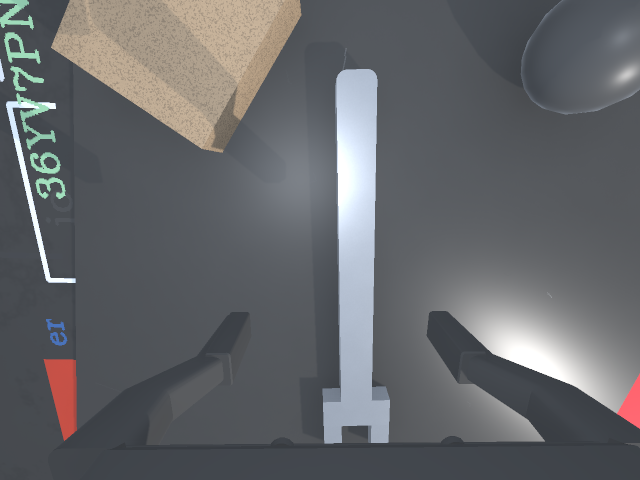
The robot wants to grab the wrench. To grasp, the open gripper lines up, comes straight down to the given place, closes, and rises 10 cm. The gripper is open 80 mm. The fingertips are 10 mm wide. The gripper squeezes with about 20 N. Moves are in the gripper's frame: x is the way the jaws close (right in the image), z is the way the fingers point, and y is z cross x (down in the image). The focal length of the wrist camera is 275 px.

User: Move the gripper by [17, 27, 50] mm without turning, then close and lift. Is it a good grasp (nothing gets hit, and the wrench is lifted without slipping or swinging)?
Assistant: Yes
